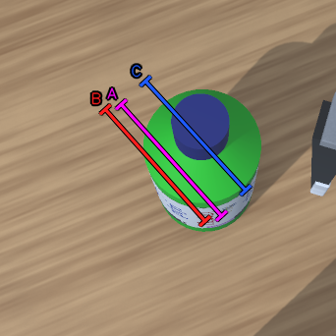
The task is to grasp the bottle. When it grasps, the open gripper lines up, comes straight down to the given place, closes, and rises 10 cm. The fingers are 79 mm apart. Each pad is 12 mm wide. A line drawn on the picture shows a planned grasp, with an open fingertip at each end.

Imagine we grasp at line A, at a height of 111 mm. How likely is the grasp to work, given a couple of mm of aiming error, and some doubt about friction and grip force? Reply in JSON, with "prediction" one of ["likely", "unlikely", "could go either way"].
{"prediction": "unlikely"}
